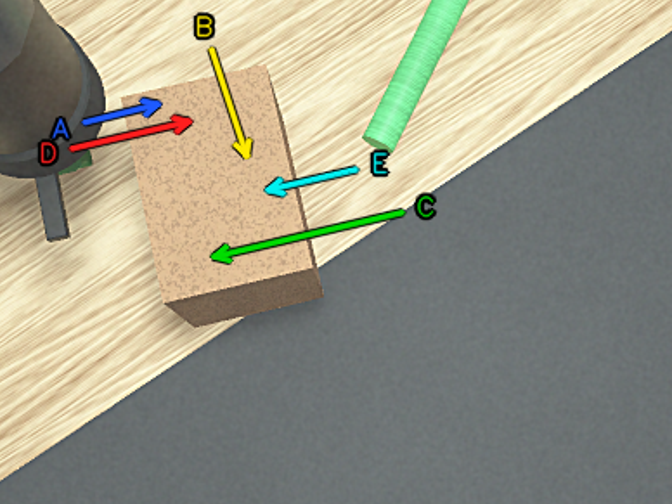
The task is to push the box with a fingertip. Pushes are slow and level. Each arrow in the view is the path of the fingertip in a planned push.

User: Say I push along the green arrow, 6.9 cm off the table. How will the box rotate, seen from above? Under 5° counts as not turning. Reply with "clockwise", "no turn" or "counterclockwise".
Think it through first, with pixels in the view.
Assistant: The push goes from [402, 212] to [214, 256].
In the view, it goes mostly left.
The center of mass is at [228, 203]. Projected to the push's height, it's at [221, 190].
The push's line passes below the center of mass.
Pushing left, below the center of mass, turns it clockwise.
Answer: clockwise
